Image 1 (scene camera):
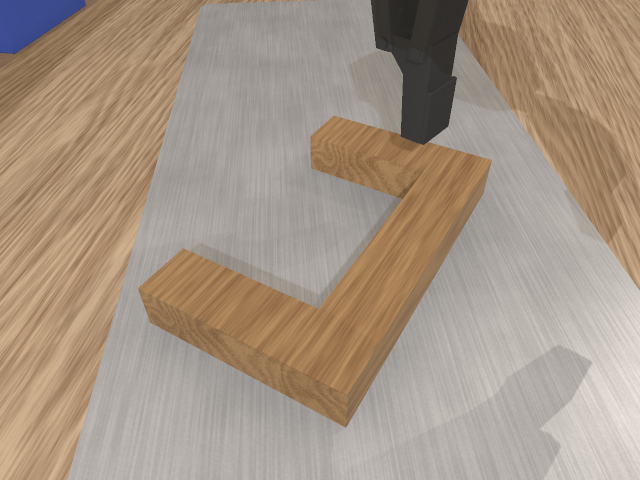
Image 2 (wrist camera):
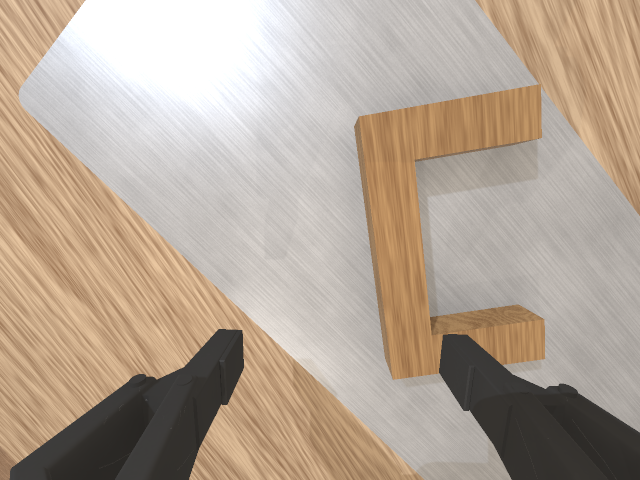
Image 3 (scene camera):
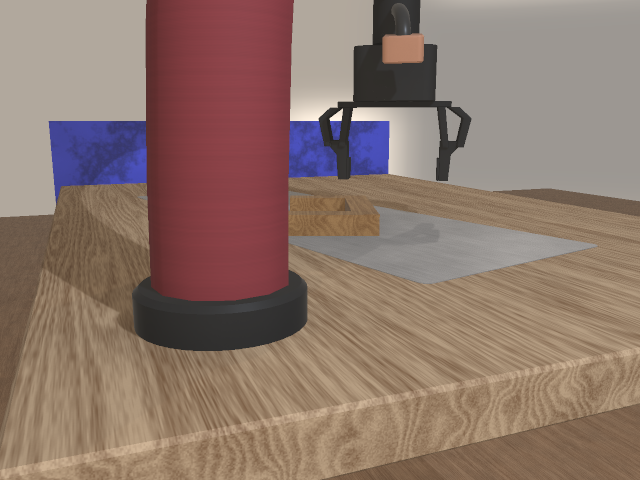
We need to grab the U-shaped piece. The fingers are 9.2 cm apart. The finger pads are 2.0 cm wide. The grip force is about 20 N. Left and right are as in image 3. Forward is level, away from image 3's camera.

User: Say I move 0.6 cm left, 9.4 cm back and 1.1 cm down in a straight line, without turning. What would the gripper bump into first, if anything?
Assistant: Nothing
